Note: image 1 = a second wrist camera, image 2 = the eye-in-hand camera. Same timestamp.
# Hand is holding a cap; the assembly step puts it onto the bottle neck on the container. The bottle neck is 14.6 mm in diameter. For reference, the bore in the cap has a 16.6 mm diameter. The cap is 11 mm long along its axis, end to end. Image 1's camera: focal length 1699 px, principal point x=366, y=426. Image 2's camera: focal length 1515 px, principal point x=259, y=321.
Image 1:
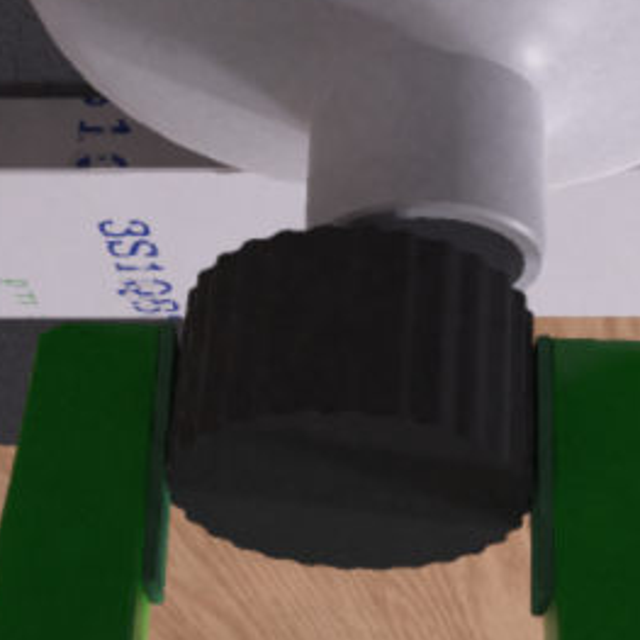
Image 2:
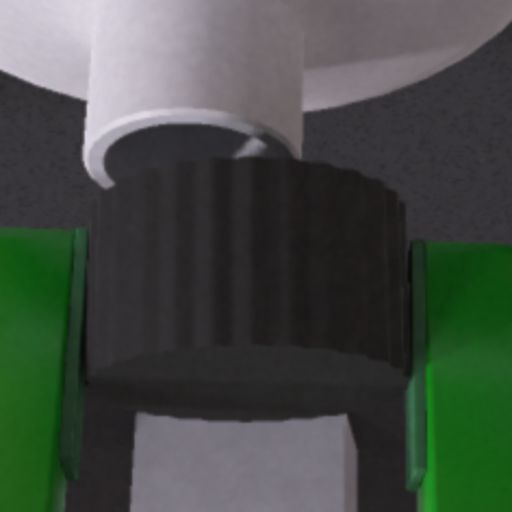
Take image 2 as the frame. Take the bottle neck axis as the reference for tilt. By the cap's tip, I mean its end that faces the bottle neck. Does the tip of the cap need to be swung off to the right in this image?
Yes.
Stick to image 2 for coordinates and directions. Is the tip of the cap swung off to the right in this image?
No.
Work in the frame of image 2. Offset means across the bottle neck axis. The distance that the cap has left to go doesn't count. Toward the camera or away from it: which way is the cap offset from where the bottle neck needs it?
Toward
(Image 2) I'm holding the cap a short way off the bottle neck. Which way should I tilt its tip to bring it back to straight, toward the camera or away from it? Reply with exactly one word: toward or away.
away
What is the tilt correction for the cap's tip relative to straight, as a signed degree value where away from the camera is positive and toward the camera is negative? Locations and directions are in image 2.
+6°
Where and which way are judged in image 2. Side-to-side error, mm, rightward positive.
4 mm
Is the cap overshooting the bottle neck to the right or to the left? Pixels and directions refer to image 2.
right
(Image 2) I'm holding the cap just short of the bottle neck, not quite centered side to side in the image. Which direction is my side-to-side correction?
Leftward.
